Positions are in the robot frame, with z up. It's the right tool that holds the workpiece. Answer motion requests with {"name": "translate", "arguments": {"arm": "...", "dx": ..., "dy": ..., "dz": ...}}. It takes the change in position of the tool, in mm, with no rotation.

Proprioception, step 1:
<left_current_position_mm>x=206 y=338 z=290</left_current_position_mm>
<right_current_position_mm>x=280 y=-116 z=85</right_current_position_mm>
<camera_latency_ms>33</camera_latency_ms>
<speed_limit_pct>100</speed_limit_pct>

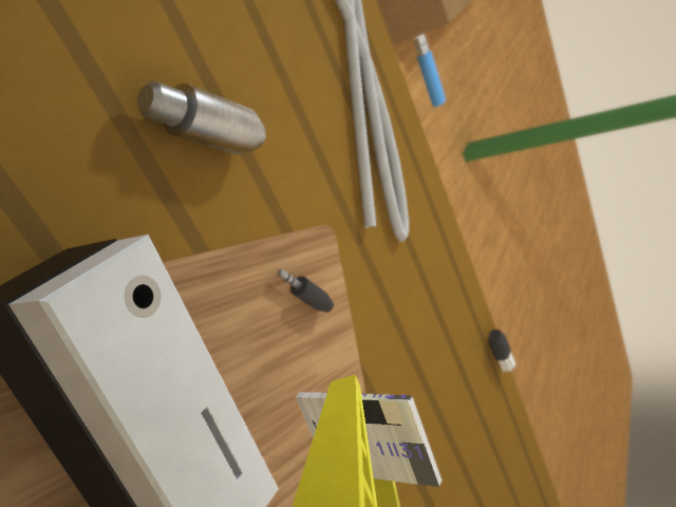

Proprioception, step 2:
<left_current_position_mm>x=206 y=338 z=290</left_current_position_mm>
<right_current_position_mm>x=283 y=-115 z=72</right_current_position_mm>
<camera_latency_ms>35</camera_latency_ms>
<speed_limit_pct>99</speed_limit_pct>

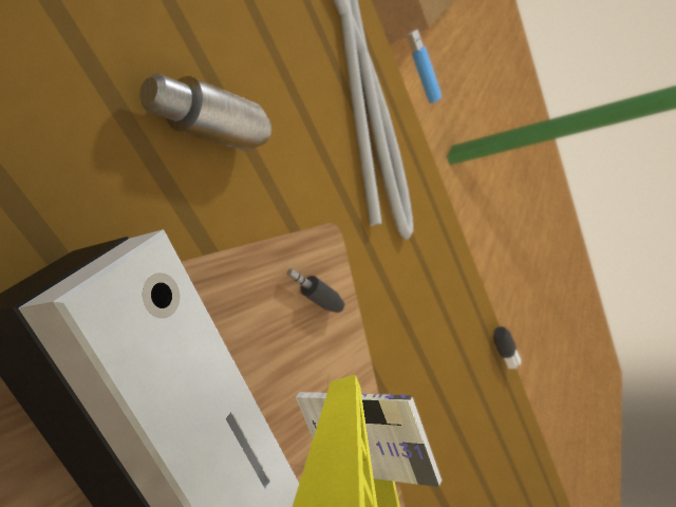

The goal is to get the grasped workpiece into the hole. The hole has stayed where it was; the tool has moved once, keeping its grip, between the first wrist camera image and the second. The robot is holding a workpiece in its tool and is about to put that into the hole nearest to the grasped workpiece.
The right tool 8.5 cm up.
{"name": "translate", "arguments": {"arm": "right", "dx": 0, "dy": 0, "dz": 85}}
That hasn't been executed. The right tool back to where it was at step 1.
{"name": "translate", "arguments": {"arm": "right", "dx": -3, "dy": -1, "dz": 13}}
